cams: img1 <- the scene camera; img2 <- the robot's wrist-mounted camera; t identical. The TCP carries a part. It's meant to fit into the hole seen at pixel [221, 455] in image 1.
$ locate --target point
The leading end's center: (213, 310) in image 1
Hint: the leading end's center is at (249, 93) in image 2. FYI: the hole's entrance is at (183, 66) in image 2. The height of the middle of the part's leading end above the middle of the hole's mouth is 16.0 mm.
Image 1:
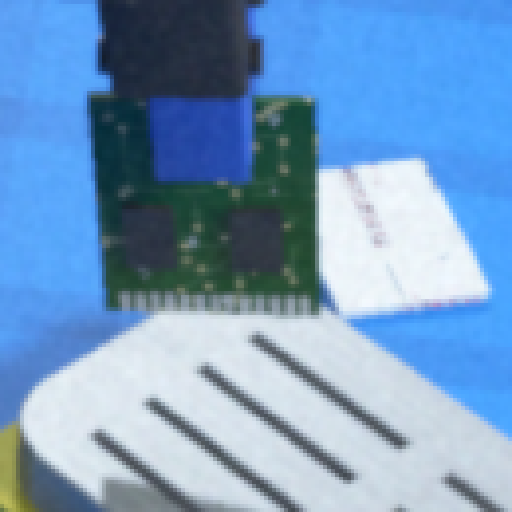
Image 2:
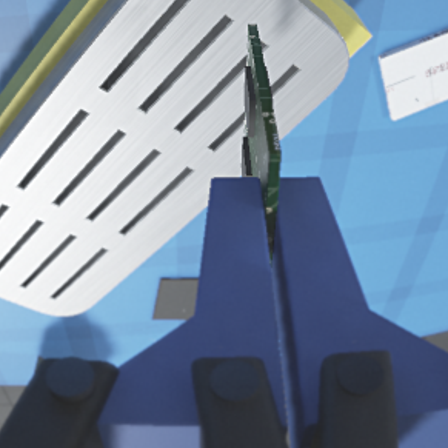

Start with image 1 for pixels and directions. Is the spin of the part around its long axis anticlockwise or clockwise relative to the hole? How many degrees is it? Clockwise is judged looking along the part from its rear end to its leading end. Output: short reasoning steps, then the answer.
Across its leading end, its midline runs from (106, 307) to (320, 313)
Matched to the hole, that would run from (138, 256) to (290, 366)
So it's rolled about 41° anticlockwise
Answer: 41 degrees anticlockwise
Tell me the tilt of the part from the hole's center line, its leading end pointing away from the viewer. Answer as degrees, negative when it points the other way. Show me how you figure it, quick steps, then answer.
If it were straight, the part would be seen about 49° from end-on
It's seen about 41° from end-on
Its rear end leans 49 - 41 = 8° toward the viewer, so its leading end points away from the viewer
Answer: 8
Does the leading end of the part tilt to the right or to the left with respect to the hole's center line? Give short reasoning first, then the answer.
Leading end at (213, 310)
20 mm back along its center line: (207, 209)
If it were straight, that would be at (227, 195)
The difference has a component of 18.2 px to the left
At about 7.72 px/mm, that's 18.2 / 7.72 = 2.4 mm
Its rear end leans asin(2.4 / 20) = 7° that way, so its leading end points to the right
Answer: Right
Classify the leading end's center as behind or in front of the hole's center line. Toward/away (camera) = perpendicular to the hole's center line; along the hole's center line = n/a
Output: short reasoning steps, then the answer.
Image 1: leading end at (213, 310), hole at (221, 455)
Image 2: leading end at (249, 93), hole at (183, 66)
Let g be the gap along the axis, d the offset away from image 1's camera, and s the offset to the right in image 1
s ≈ -3.7 mm
In image 1 it looks 19.1 mm out along the axis: 0.73 g + 0.69 d = 19.1
In image 2 it looks 11.3 mm across the axis (right is positive): 0.99 d - 0.17 s = 11.3
Solving: g = 16.0 mm, d = 10.8 mm
Answer: Behind
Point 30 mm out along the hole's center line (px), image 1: (244, 287)
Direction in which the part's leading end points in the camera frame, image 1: [0.09, 0.61, 0.79]
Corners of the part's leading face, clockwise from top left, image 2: (247, 23), (256, 23), (250, 155), (242, 155)
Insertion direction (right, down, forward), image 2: [-0.14, -0.60, 0.78]
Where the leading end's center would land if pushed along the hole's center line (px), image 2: (234, 49)
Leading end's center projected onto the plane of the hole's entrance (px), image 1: (202, 398)
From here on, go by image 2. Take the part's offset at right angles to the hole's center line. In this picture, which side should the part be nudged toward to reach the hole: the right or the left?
It should be nudged toward the left.
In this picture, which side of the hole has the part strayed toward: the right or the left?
It has strayed toward the right.
